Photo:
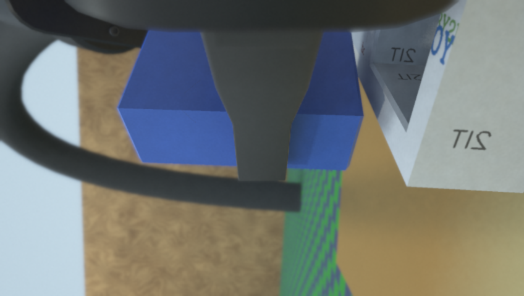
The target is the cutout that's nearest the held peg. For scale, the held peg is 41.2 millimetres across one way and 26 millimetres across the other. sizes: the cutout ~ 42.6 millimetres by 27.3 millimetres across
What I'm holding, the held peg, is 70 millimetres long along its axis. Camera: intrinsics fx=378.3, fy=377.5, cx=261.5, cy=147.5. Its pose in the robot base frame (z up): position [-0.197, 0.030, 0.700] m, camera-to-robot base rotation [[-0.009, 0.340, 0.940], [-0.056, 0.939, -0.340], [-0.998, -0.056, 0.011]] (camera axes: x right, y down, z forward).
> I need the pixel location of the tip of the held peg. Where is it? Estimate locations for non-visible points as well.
(350, 97)
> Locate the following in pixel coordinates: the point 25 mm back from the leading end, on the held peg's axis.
(275, 95)
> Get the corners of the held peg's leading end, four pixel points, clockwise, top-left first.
(351, 32), (363, 115), (349, 165), (340, 84)
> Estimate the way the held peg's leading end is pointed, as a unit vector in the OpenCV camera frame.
[1.00, 0.04, -0.05]
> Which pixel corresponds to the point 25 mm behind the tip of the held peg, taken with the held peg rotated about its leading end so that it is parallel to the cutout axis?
(275, 93)
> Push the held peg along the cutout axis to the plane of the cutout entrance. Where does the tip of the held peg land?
(367, 98)
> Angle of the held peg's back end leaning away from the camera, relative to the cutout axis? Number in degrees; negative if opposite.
1.7
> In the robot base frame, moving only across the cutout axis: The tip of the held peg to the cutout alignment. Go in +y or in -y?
-y
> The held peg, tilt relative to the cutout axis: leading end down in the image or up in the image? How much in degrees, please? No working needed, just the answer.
1.5° up
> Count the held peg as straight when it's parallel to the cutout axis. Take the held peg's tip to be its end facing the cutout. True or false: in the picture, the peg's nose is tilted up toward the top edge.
True
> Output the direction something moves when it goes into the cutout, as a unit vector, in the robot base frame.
[0.00, 0.00, -1.00]
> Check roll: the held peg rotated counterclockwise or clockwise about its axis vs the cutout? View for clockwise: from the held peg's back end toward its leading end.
Clockwise
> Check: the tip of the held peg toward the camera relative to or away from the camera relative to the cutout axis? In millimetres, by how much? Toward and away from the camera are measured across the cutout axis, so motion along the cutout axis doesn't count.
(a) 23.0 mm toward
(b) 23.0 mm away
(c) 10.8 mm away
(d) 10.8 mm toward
b
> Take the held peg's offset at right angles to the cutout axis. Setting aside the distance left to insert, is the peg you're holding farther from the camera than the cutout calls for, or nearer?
Farther
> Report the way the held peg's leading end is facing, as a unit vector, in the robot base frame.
[-0.04, -0.01, -1.00]
